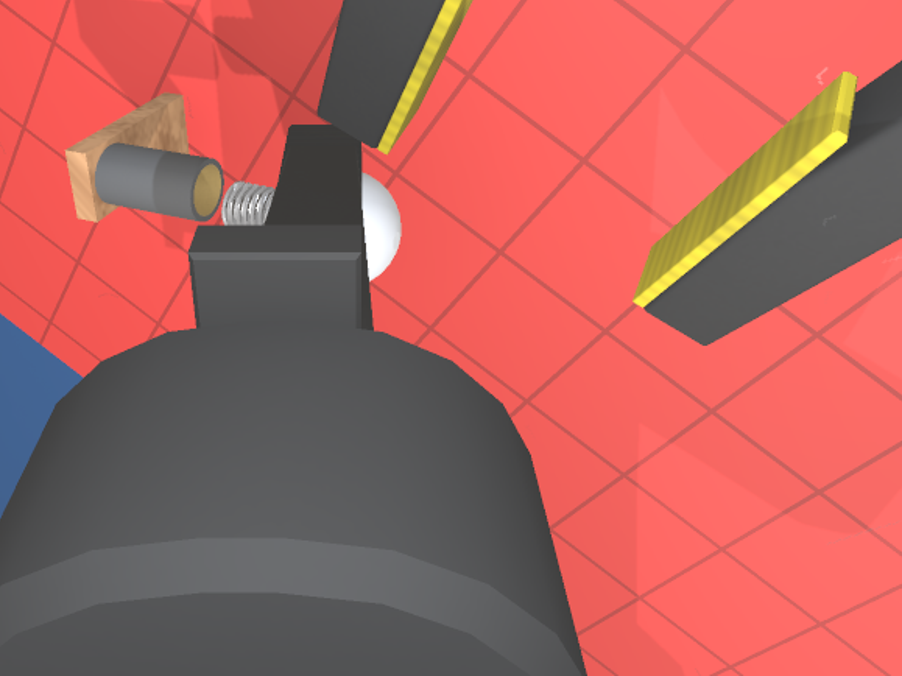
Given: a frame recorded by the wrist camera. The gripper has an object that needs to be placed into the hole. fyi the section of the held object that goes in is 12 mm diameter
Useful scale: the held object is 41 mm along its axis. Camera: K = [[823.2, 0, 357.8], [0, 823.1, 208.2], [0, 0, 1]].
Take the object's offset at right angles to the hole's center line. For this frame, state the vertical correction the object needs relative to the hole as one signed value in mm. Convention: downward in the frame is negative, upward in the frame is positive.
+2 mm
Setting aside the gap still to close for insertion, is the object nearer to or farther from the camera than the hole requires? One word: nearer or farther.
nearer
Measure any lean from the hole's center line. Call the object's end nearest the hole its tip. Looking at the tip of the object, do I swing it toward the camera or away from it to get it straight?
Toward
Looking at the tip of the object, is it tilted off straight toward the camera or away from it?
Away
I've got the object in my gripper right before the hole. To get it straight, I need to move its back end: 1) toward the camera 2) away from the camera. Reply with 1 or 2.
2
